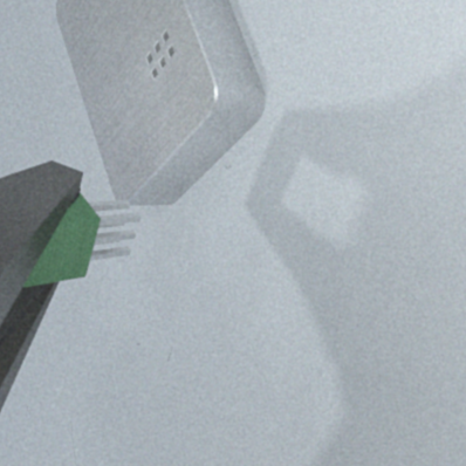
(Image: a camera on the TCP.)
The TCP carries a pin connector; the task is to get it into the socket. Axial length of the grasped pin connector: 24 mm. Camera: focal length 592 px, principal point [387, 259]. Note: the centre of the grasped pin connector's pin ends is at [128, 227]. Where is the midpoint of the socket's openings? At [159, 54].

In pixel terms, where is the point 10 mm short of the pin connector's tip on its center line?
[66, 234]

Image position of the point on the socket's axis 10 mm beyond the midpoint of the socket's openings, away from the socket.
[110, 45]

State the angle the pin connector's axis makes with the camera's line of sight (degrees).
61

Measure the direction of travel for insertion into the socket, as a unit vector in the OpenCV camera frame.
[0.62, -0.09, 0.78]

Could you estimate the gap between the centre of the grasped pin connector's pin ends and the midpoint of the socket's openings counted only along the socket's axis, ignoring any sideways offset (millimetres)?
17.7

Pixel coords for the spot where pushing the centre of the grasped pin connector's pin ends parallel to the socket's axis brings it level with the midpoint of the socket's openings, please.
[218, 223]

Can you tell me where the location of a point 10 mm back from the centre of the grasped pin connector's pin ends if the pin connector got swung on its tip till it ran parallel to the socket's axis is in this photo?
[65, 230]

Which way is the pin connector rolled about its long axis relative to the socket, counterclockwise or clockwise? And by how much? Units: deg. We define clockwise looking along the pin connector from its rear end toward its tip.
26 deg counterclockwise

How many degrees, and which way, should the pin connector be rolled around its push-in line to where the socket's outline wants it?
26° clockwise.

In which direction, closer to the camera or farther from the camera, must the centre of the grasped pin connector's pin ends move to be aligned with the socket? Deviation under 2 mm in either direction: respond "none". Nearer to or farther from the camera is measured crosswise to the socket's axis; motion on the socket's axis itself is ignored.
farther
